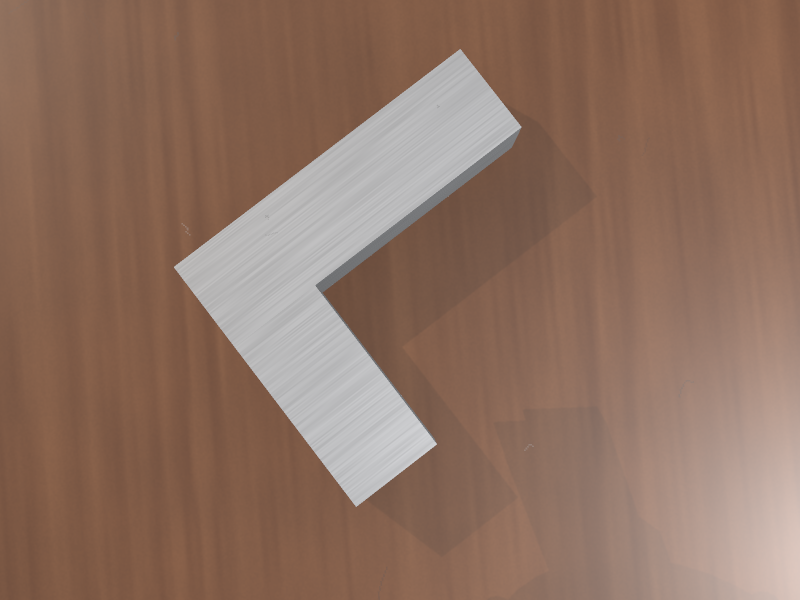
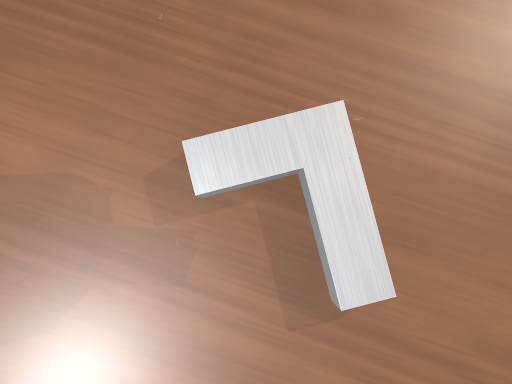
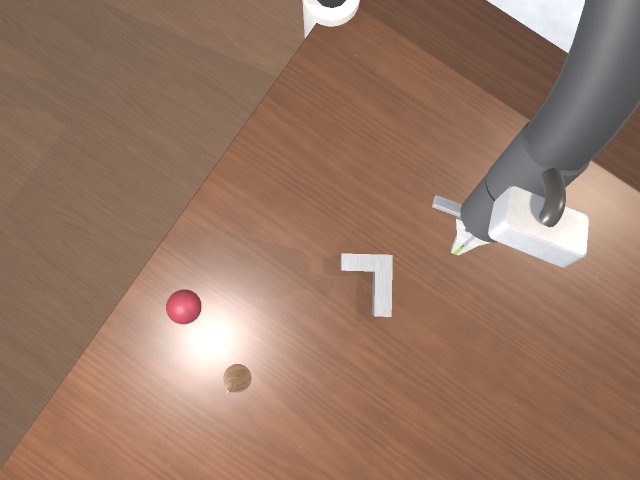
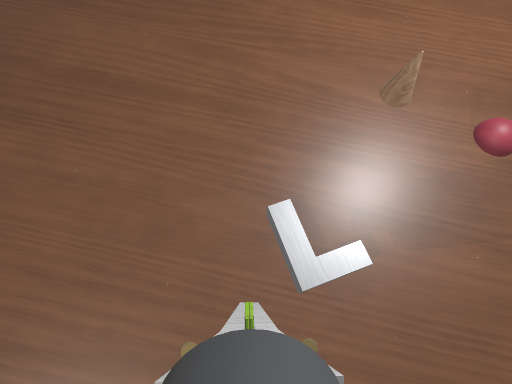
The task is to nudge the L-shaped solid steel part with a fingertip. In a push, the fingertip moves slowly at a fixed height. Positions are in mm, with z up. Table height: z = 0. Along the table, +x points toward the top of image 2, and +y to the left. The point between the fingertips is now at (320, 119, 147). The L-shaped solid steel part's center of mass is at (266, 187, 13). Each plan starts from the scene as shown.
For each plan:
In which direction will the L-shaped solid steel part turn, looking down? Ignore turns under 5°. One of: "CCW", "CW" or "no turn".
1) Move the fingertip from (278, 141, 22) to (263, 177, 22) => CW
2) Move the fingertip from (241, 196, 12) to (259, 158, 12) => CCW
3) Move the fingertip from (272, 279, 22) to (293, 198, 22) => CW
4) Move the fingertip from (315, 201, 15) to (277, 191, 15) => no turn
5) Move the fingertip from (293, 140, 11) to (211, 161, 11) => CW
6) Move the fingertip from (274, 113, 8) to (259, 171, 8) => CW
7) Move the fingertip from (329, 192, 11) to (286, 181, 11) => CW
